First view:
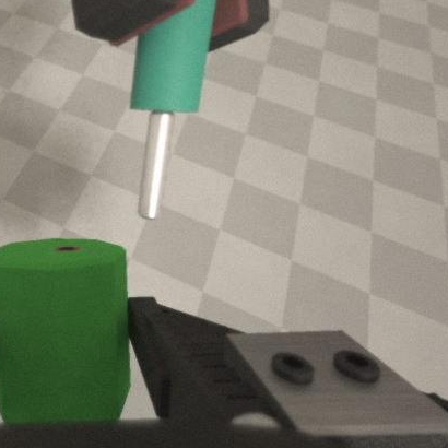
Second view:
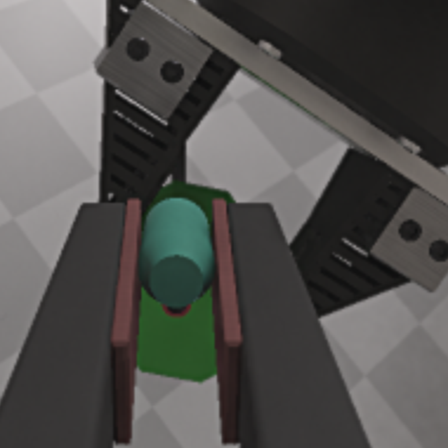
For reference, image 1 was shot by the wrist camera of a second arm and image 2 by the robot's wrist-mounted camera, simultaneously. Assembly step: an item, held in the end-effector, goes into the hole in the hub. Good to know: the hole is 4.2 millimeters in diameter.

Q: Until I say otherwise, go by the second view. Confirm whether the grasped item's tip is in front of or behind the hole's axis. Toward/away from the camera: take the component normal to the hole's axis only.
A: in front

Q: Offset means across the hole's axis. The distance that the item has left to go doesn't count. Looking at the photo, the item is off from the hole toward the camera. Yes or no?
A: Yes

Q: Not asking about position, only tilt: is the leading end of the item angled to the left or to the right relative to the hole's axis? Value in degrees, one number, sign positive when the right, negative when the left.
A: -1

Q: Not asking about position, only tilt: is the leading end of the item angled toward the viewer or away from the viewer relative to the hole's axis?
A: away

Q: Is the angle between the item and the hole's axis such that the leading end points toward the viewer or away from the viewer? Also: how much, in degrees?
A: away, 13°

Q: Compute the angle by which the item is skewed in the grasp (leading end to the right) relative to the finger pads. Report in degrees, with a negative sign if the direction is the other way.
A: 0
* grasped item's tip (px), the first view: [148, 217]
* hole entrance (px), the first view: [66, 248]
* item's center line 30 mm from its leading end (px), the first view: [173, 30]
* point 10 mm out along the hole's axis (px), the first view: [65, 205]
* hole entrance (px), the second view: [176, 304]
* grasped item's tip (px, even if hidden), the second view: [176, 210]
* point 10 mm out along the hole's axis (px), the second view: [175, 330]
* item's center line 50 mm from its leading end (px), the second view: [176, 280]
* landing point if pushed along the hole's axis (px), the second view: [177, 192]
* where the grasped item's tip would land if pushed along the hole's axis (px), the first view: [150, 267]

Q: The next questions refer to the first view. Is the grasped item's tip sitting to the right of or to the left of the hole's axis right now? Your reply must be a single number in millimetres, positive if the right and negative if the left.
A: 16.2

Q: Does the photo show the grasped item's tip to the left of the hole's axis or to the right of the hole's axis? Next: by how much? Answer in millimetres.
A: right, 16.2 mm
